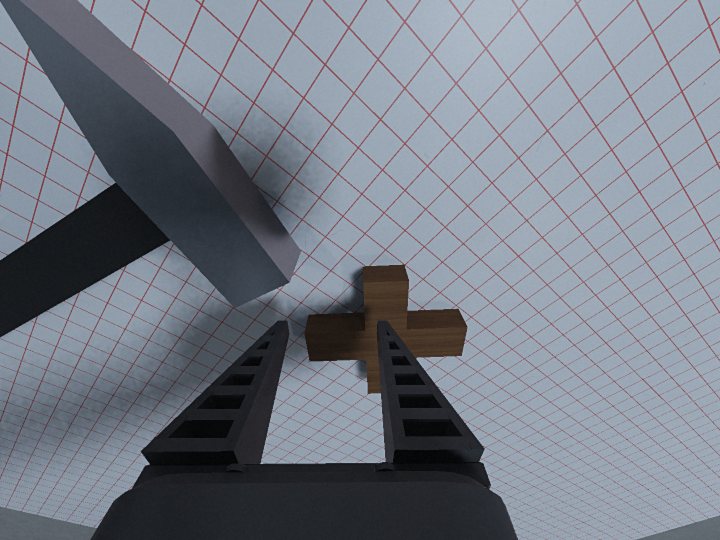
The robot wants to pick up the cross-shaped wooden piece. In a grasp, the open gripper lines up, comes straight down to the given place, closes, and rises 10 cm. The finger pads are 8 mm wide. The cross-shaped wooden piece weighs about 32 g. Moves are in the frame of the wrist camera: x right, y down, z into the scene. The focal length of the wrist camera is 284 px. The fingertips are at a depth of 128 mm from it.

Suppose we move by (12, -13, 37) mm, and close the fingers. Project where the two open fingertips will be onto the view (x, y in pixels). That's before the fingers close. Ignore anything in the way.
(326, 291) and (394, 291)

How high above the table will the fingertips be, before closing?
-5 mm

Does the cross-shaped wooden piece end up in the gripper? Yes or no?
No

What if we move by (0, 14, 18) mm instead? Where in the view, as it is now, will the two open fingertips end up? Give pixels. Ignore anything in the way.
(297, 347) and (374, 347)

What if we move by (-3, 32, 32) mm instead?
(298, 373) and (369, 372)
